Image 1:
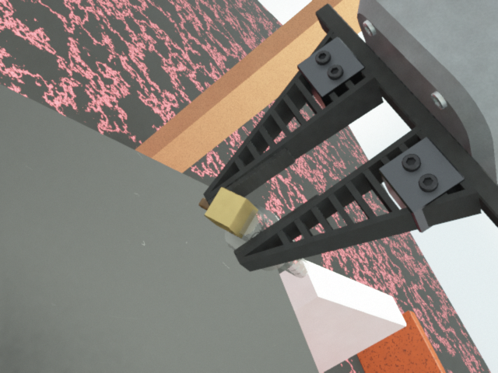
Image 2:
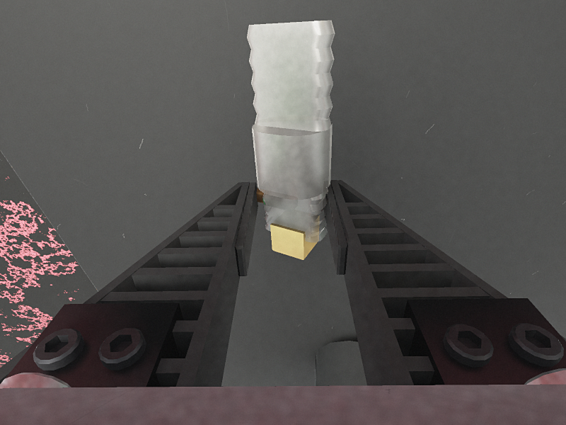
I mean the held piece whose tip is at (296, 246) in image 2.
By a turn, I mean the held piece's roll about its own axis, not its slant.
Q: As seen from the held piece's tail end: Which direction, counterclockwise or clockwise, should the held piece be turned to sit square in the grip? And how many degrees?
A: 29° counterclockwise

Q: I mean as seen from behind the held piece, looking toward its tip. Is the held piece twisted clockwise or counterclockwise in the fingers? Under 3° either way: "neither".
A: Clockwise
